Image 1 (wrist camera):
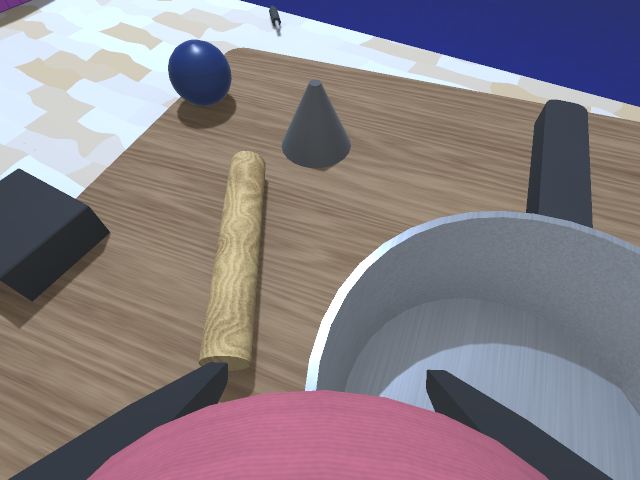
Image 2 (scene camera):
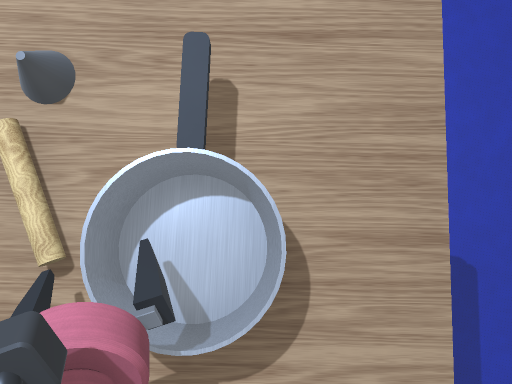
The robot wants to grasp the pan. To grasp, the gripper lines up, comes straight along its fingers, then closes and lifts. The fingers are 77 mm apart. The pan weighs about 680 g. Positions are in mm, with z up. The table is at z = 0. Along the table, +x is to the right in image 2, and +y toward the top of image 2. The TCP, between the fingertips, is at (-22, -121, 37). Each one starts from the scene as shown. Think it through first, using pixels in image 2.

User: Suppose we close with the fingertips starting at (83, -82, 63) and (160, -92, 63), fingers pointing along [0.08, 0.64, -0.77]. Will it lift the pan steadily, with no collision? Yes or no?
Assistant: Open fingertips: (222, 208) and (320, 221)
Their height above the table: 63 mm
Way in: clear.
The fingers overlap it by 1 mm from their tips.
They meet a corner or a slope.
That's too steep for friction to hold.
Answer: No

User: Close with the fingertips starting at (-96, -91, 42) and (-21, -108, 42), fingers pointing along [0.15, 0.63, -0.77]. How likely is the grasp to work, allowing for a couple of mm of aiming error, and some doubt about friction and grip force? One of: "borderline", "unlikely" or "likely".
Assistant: Open fingertips: (6, 220) and (96, 241)
Their height above the table: 42 mm
Way in: a finger hits the pan at (86, 267).
Answer: unlikely
